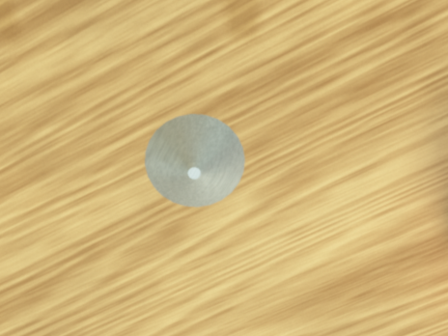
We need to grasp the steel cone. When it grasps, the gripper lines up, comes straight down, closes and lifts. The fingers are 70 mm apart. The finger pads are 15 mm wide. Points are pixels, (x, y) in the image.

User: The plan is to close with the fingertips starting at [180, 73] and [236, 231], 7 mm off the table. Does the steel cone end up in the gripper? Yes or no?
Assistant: No
